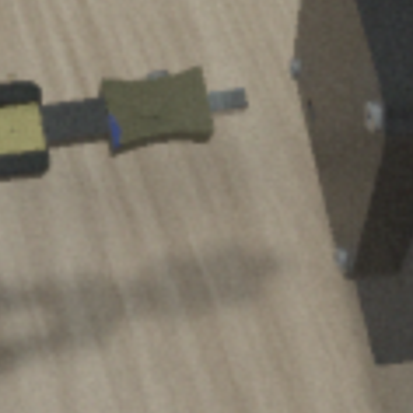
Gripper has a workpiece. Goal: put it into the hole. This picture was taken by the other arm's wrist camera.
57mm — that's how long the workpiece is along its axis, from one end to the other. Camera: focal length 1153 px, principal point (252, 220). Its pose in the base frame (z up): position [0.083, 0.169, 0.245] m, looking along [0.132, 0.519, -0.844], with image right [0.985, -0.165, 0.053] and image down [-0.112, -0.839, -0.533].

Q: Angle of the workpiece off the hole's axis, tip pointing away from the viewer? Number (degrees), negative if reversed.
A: 6
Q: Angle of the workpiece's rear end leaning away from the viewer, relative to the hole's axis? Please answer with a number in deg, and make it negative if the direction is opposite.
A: -6
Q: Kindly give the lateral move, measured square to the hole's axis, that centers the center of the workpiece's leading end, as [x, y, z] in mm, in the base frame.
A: [0.0, -3.9, -1.9]
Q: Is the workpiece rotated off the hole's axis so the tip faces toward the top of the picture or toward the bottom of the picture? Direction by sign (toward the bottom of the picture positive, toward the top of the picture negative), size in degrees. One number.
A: -2
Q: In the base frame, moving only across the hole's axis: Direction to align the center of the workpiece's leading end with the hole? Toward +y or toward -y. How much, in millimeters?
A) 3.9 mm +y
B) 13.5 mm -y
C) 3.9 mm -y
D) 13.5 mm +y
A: C
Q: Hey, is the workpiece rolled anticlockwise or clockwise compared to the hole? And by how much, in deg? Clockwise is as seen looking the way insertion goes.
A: Unclear from this view: probably between 35° clockwise and 28° anticlockwise. I'd look again from closer, or from another side.
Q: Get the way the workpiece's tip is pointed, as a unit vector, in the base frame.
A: [0.99, 0.10, -0.06]
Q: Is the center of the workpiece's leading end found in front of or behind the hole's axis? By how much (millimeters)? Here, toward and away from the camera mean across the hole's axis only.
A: Unclear from this view: probably between 14.0 mm in front and 3.0 mm behind. A closer look or another angle would help.
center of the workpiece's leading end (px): (245, 98)
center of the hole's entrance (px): (311, 111)
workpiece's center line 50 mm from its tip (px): (17, 131)
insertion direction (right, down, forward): [0.98, -0.11, 0.13]
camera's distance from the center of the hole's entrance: 25.8 cm
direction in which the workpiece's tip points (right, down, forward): [0.96, -0.16, 0.24]
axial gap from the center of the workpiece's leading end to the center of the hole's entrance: 14.4 mm
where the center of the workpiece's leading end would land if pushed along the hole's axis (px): (308, 92)
